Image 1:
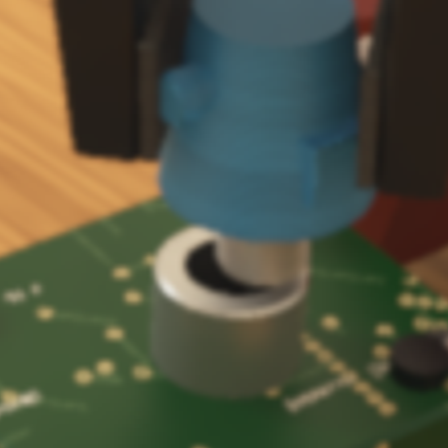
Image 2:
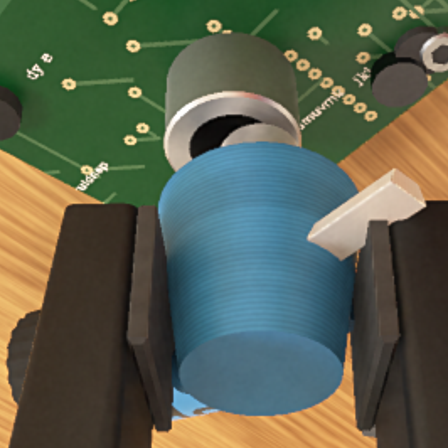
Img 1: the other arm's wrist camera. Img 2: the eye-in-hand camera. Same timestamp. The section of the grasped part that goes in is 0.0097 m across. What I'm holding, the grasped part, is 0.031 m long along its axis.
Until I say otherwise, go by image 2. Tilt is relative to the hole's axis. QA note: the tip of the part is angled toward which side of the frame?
Right

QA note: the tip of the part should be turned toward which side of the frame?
Left

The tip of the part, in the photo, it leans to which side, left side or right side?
right

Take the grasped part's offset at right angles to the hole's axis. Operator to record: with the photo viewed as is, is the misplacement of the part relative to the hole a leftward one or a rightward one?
Rightward

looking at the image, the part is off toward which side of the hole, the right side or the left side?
the right side
